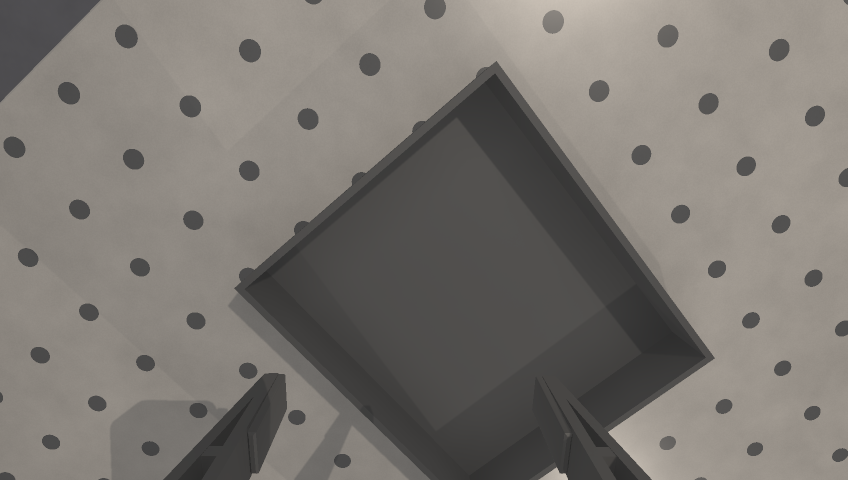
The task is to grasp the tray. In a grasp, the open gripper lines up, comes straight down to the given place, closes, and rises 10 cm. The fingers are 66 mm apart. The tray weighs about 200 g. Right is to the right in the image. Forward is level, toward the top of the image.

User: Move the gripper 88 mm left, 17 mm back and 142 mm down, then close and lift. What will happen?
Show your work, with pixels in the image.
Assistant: Open fingertips: (204, 277) and (317, 279)
Their height above the table: 17 mm
Way in: clear.
The fingers overlap it by 20 mm from their tips.
Width at the pads: 10 mm
Once gripped, the pads press on it about 20° from head-on.
Weight: about 200 g
Center of mass: (477, 306), 134 mm horizontally from the middle of where it's gripped
The pads can hold that.
Answer: It's held firmly, and lifts cleanly.

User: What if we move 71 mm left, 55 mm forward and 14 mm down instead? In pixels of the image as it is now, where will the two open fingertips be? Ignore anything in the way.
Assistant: (5, 177) and (264, 183)

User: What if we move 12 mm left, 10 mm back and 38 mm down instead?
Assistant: (284, 352) and (469, 354)

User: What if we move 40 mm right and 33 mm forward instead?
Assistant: (438, 272) and (696, 277)

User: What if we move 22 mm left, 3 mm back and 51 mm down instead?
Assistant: (267, 320) and (440, 323)

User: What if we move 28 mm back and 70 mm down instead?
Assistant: (335, 354) and (485, 355)

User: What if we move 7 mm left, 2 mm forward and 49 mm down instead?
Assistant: (303, 309) and (479, 312)

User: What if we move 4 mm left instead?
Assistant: (271, 391) and (519, 393)
